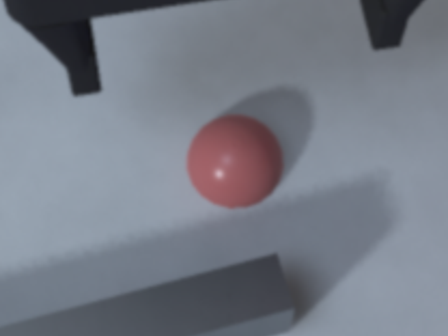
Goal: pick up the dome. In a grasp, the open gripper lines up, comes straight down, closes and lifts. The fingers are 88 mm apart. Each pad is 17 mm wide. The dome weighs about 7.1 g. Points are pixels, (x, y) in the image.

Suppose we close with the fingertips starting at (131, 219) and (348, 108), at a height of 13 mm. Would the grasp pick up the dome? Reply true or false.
false
